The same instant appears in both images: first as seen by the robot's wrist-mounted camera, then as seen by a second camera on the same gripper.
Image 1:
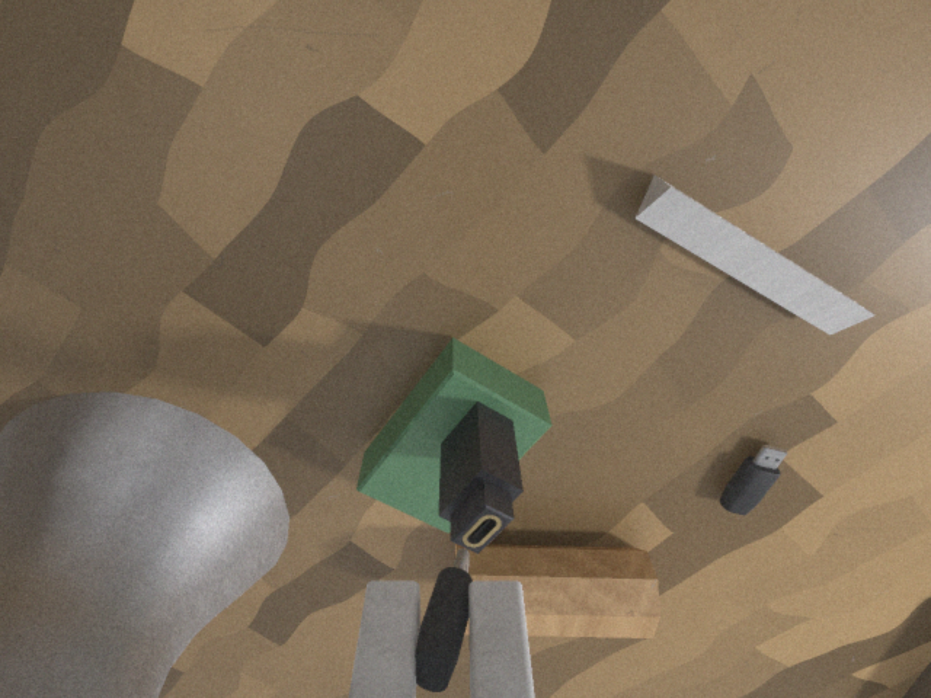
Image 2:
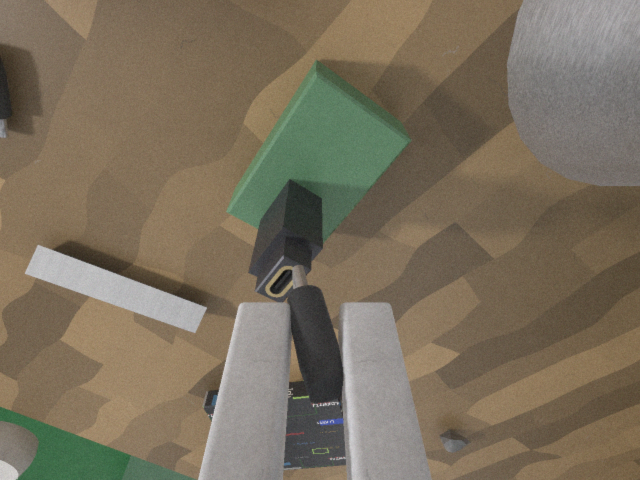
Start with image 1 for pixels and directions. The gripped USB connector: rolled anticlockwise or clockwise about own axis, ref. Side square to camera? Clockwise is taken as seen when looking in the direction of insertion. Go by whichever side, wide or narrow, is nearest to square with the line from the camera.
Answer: Anticlockwise
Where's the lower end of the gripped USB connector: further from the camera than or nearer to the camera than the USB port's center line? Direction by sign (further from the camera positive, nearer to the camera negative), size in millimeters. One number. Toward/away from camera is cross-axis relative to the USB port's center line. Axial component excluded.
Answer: 5
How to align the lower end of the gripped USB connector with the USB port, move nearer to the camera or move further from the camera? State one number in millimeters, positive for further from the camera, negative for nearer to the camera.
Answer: -5
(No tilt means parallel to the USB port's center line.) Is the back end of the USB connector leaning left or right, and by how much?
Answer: Left, 13°
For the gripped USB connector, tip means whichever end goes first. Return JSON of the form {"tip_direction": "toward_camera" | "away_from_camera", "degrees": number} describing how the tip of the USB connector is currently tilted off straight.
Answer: {"tip_direction": "away_from_camera", "degrees": 9}
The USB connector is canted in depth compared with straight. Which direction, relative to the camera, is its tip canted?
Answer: Away from the camera
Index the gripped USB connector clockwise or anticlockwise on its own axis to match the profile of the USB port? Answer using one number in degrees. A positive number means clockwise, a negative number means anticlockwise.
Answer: 34
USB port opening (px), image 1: x=481, y=531
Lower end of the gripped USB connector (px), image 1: x=463, y=562
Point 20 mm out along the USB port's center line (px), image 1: x=486, y=616
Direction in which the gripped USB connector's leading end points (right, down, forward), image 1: [0.22, -0.35, 0.91]
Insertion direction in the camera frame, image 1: [-0.01, -0.48, 0.87]
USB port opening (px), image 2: x=282, y=281
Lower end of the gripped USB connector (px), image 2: x=297, y=276
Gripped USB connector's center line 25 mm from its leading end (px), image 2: x=325, y=383
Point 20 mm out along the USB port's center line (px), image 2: x=274, y=351
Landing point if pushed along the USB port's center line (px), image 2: x=298, y=265
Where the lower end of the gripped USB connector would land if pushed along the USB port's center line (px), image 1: x=463, y=547
